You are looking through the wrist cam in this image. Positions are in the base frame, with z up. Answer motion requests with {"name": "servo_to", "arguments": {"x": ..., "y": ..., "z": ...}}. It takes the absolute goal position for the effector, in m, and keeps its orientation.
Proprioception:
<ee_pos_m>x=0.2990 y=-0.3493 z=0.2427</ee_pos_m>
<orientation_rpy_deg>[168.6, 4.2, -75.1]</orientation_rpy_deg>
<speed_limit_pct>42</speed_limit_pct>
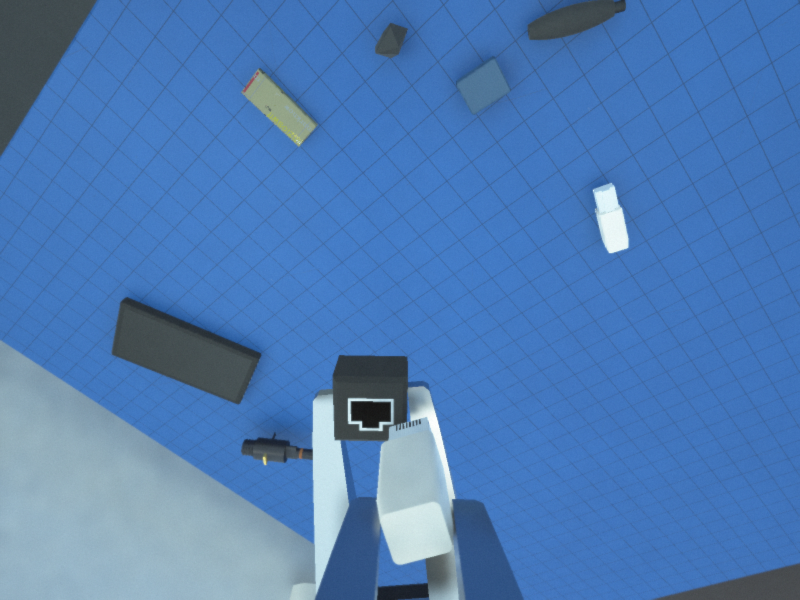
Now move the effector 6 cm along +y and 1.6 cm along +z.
{"name": "servo_to", "arguments": {"x": 0.2990, "y": -0.2893, "z": 0.2587}}
